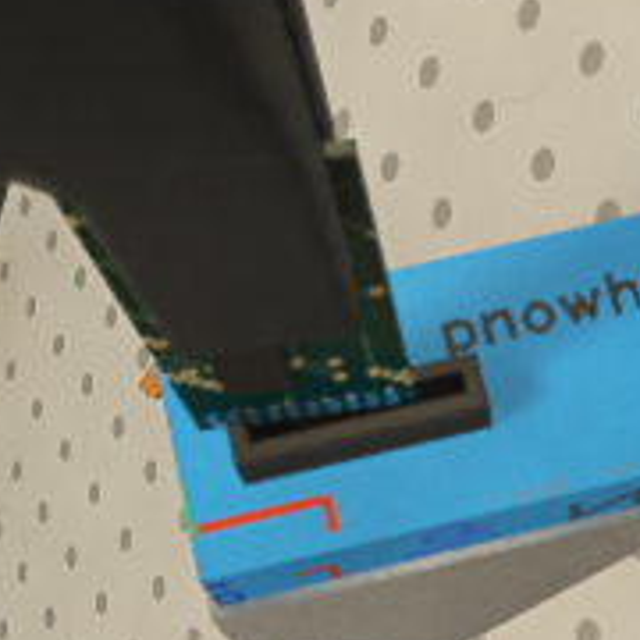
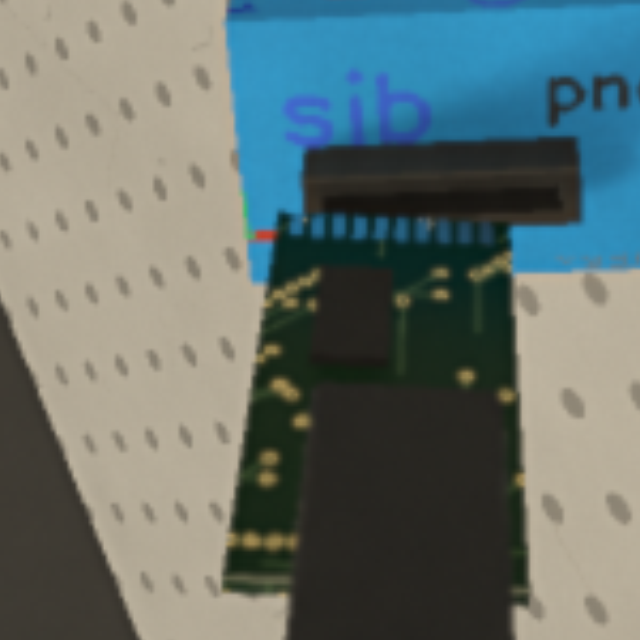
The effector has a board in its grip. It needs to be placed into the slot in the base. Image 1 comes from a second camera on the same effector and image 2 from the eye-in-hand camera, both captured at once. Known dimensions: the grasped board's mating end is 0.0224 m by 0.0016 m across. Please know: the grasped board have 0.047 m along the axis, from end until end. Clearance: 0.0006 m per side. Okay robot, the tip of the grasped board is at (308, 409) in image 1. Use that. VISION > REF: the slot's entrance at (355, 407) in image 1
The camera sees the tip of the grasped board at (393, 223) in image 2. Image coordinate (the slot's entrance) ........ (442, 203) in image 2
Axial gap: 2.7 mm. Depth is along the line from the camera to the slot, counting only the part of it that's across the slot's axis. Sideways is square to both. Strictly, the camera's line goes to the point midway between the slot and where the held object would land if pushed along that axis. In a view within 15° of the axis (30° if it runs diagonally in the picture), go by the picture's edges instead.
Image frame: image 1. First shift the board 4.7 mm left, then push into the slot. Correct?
No. That move goes the wrong way. Twist the board 6 deg counterclockwise, as seen from its tail end. Shift the board 4.7 mm right. Then push it straight in.
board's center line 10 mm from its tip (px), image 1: (291, 370)
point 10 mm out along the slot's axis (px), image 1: (342, 369)
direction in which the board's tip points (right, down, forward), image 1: [0.00, 0.26, 0.97]
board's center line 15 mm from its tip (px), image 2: (389, 319)
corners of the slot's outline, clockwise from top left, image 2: (321, 195), (562, 186), (563, 211), (323, 220)
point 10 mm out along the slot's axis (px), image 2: (441, 263)
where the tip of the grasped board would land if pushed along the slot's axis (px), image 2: (394, 207)
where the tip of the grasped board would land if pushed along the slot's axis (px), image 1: (312, 419)
